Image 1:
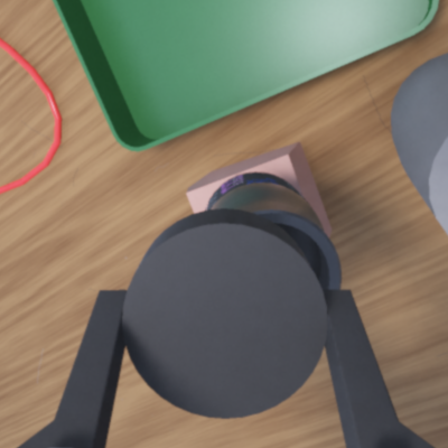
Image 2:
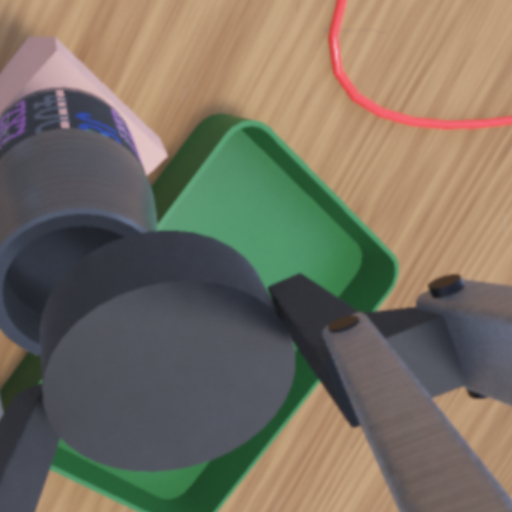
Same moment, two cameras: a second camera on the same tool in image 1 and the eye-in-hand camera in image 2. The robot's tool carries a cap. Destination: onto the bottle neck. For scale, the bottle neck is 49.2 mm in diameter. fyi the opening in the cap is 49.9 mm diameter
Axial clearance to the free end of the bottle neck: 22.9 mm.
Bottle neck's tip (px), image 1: [271, 279]
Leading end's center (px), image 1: [224, 296]
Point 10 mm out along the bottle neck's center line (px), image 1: [274, 289]
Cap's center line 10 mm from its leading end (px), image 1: [224, 309]
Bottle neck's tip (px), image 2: [79, 293]
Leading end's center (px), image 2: [155, 330]
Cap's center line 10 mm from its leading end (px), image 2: [162, 357]
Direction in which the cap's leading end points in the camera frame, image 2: [-0.13, -0.58, 0.80]
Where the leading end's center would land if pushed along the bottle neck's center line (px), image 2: [140, 276]
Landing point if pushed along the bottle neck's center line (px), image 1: [224, 271]

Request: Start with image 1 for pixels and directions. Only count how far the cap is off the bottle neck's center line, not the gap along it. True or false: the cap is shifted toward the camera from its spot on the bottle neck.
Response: True

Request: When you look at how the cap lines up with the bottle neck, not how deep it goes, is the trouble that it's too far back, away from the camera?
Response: No

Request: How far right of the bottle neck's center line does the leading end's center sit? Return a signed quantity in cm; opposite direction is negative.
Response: -1.59

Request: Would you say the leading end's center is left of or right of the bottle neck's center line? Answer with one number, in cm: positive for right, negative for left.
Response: -1.59

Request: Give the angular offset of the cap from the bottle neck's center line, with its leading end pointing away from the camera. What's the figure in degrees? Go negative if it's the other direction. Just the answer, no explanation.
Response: 0.0
